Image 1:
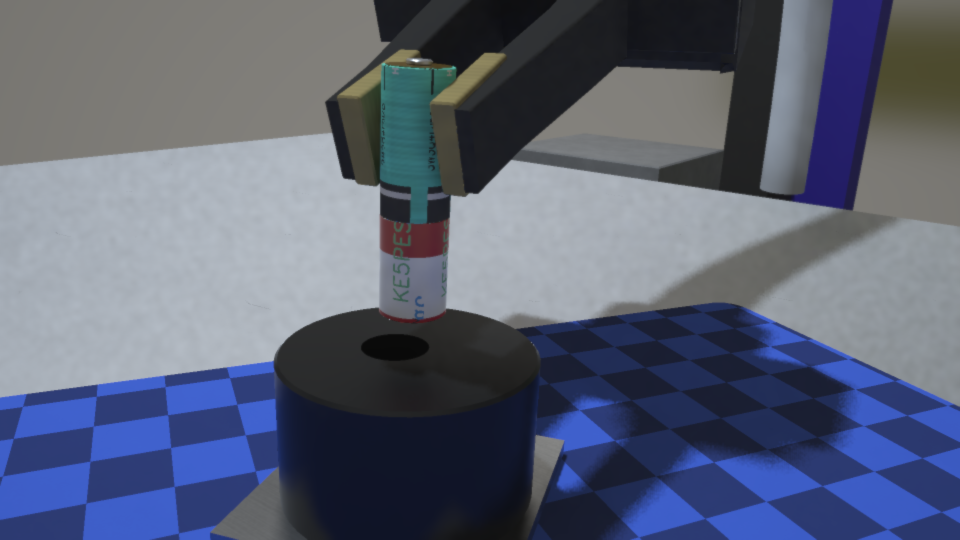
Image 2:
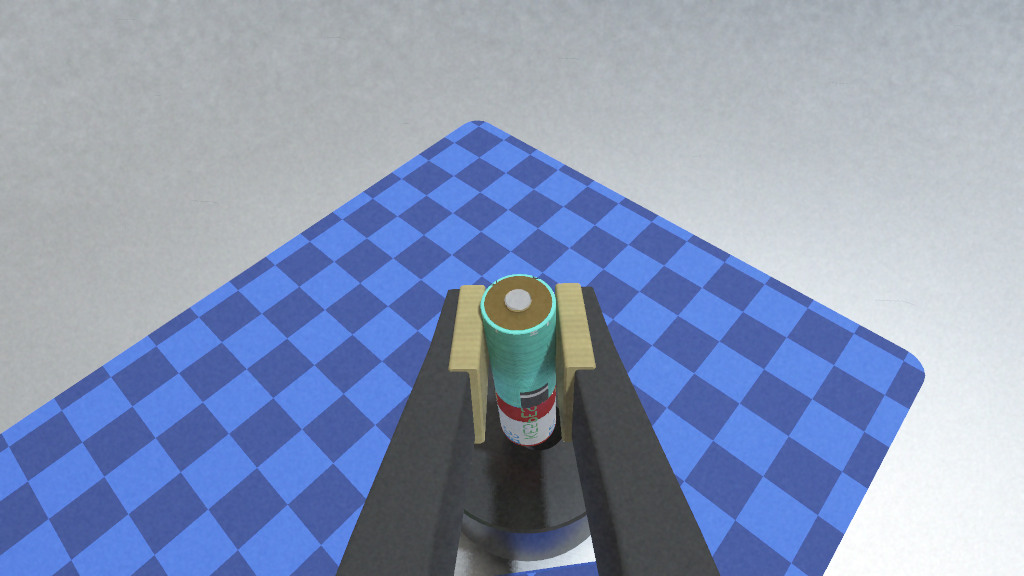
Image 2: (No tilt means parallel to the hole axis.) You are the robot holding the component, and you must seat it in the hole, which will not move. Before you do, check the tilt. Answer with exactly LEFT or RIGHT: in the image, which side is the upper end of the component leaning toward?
LEFT
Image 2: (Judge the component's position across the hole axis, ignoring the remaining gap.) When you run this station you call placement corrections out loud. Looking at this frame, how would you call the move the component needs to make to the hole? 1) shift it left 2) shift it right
2
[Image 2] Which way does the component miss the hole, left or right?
left
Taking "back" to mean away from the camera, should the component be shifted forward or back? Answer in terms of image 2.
back
